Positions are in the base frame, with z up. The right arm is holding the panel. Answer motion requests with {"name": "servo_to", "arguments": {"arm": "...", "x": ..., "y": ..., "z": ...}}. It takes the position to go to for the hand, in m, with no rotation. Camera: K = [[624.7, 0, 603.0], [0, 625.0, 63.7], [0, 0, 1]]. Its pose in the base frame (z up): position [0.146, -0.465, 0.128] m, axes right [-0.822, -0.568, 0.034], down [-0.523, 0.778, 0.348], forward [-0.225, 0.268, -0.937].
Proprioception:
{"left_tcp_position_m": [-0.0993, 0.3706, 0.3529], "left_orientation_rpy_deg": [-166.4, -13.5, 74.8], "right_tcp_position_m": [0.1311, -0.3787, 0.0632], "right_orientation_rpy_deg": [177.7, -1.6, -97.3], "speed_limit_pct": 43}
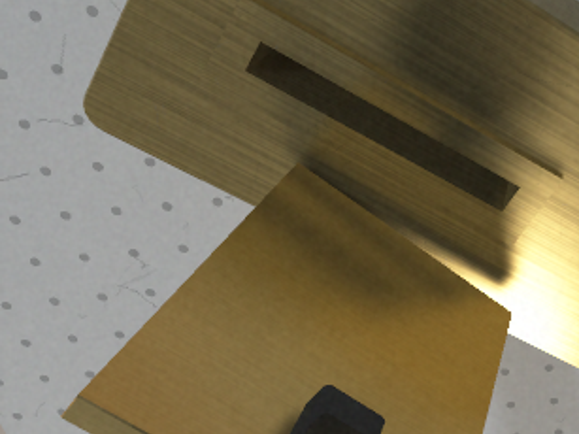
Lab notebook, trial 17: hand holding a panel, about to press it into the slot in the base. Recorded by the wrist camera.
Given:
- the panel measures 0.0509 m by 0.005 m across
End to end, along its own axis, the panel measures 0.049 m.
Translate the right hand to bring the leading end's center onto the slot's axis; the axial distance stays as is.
{"name": "servo_to", "arguments": {"arm": "right", "x": 0.1453, "y": -0.3987, "z": 0.0632}}

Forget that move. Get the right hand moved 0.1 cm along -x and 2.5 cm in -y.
{"name": "servo_to", "arguments": {"arm": "right", "x": 0.1301, "y": -0.4037, "z": 0.0632}}

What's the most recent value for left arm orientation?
[-166.4, -13.5, 74.8]
